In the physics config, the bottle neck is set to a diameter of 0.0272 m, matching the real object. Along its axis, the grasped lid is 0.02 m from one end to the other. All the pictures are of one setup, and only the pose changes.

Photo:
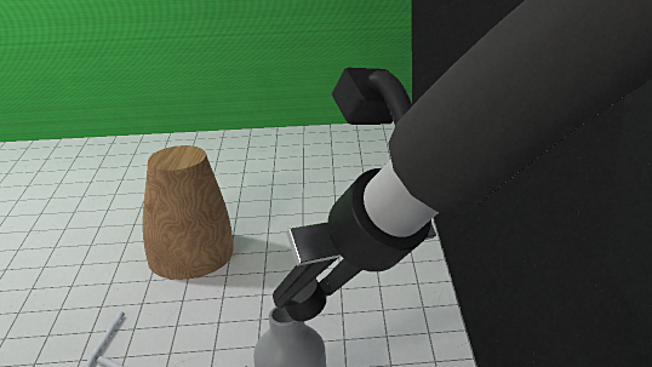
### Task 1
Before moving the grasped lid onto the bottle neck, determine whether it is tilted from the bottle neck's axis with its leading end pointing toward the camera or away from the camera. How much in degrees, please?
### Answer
Away, 9.1°
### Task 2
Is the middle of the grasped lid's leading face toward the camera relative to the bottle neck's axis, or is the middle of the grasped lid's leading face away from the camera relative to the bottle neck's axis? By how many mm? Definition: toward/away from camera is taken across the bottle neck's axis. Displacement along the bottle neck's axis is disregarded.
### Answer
Toward, 5.8 mm
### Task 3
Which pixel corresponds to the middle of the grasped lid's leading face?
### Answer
[307, 305]
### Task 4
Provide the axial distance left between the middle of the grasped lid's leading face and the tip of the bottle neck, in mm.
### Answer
10.0 mm

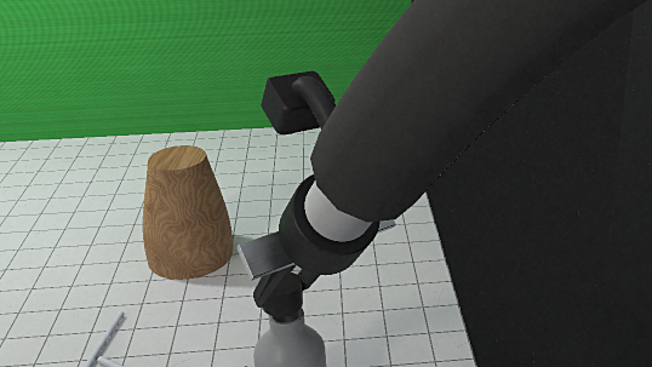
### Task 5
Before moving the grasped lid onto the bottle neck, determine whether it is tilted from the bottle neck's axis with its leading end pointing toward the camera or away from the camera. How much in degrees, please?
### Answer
0.0°
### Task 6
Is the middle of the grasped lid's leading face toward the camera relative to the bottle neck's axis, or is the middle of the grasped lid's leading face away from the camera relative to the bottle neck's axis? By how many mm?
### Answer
Away, 0.9 mm
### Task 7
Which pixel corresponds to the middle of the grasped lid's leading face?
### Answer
[282, 304]
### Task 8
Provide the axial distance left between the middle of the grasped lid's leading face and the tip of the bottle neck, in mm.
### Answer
8.4 mm

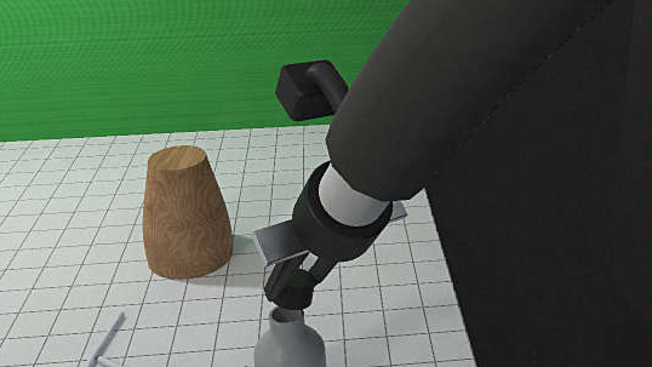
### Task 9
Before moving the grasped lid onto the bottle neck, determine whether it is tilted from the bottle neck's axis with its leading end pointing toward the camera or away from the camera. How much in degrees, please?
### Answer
Toward, 6.5°
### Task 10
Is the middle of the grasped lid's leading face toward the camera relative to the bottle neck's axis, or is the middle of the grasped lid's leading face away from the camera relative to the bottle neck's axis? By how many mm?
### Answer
Away, 2.0 mm
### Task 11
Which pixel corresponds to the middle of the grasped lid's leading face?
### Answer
[291, 300]
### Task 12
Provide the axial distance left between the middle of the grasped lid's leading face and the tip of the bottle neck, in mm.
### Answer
10.7 mm

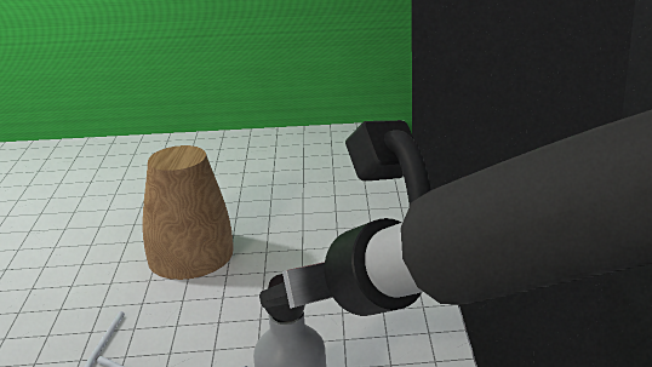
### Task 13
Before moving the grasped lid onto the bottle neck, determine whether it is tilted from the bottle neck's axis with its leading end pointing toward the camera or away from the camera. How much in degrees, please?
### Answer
Away, 9.0°
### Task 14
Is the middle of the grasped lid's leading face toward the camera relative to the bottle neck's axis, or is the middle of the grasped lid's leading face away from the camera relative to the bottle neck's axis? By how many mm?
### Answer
Away, 2.5 mm
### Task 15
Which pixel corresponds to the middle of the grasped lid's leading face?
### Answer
[283, 306]
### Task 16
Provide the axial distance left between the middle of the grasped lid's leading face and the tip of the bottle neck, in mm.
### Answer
5.3 mm

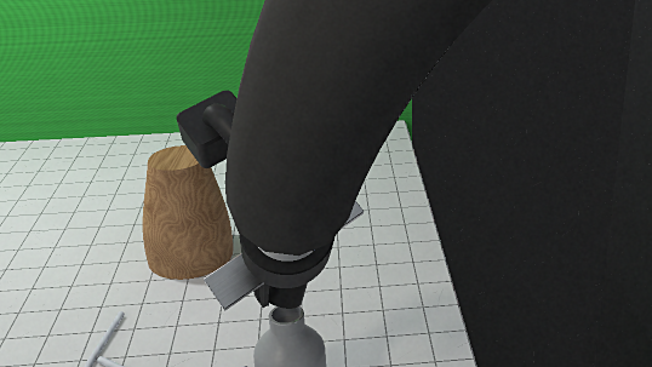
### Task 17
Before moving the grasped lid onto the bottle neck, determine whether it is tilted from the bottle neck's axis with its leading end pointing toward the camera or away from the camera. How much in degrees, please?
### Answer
Toward, 8.3°
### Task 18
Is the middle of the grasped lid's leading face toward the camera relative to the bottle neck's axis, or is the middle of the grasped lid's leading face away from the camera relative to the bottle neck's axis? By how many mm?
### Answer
Toward, 1.2 mm
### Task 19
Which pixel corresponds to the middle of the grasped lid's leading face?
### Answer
[282, 298]
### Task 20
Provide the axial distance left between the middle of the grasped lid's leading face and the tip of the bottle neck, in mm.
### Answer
15.5 mm

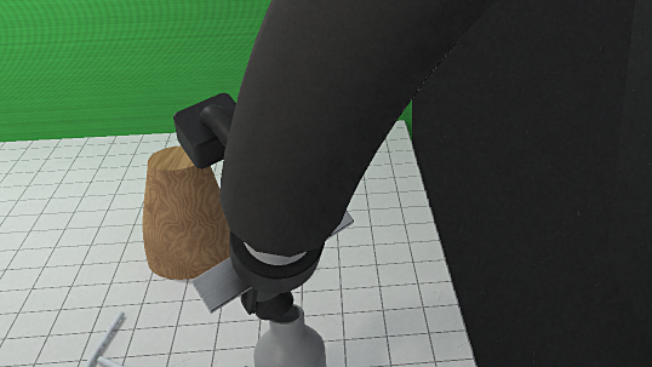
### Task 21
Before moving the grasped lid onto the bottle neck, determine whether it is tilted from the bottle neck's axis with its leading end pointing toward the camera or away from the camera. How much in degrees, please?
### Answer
Away, 5.6°
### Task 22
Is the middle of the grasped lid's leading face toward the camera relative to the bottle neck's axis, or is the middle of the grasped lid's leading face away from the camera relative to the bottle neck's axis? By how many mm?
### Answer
Toward, 0.3 mm
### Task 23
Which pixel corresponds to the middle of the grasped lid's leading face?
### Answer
[274, 305]
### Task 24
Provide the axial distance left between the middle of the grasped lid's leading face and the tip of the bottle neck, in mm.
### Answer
9.7 mm

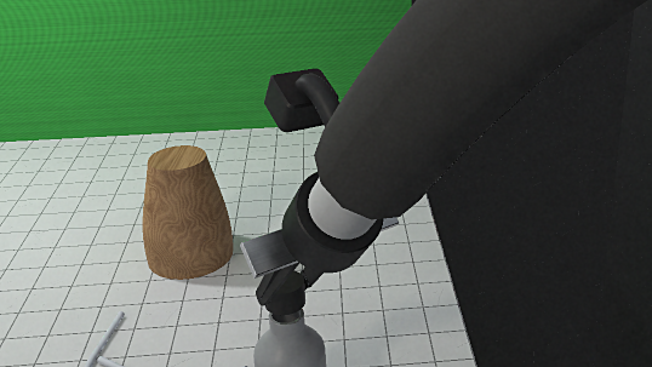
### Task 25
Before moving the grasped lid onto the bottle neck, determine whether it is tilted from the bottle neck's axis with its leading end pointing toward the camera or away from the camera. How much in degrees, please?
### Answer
0.0°
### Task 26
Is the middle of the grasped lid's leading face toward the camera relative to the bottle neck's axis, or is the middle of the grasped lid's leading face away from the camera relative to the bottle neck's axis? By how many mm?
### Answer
0.0 mm
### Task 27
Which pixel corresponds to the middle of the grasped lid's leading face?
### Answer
[285, 302]
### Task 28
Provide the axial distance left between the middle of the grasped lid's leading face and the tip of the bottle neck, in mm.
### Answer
10.2 mm

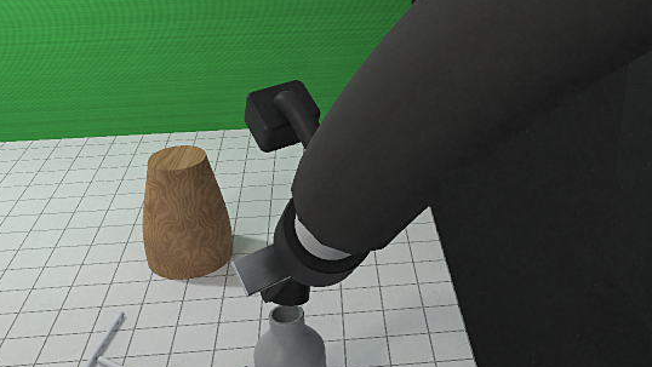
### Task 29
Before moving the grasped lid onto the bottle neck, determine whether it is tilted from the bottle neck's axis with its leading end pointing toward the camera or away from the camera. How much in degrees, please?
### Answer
Toward, 11.4°
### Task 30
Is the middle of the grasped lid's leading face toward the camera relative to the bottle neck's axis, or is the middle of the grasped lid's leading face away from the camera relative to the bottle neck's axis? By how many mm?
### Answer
Toward, 5.0 mm
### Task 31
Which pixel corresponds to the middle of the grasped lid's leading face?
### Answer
[288, 297]
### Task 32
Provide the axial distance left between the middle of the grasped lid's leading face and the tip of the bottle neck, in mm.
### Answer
18.3 mm
